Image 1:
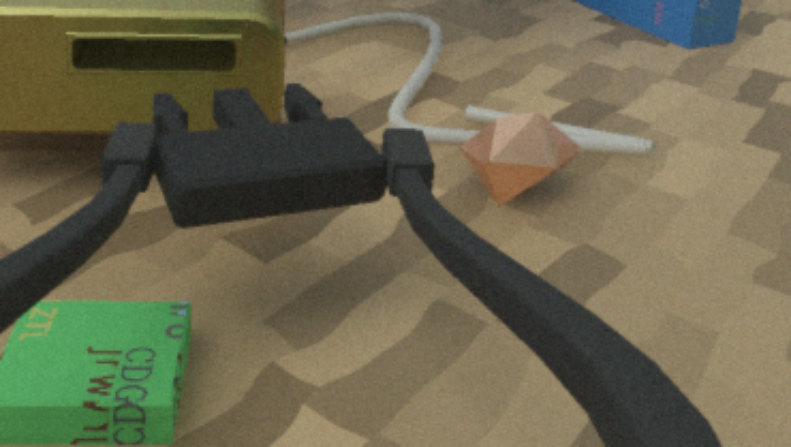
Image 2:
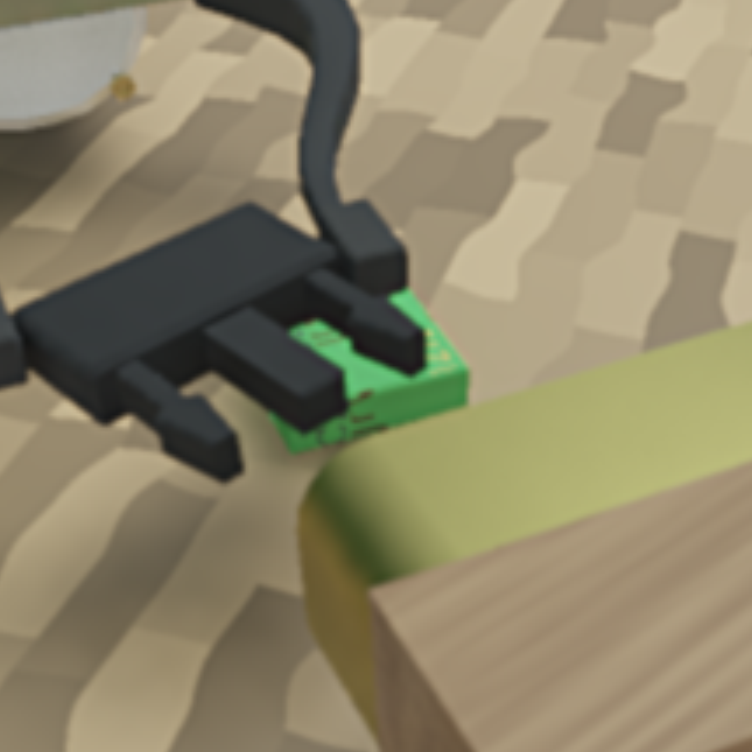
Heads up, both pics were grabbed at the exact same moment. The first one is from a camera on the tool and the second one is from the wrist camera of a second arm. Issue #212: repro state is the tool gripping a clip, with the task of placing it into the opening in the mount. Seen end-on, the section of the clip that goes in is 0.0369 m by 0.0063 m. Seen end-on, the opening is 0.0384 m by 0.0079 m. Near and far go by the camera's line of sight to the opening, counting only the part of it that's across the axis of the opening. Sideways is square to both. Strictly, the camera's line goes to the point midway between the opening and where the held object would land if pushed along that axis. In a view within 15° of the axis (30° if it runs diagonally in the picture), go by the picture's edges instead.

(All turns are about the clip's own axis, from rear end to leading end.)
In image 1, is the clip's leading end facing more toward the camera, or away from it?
Away
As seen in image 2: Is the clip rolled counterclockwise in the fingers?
Yes
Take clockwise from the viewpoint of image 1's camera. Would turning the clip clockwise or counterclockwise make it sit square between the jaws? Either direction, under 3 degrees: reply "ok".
ok
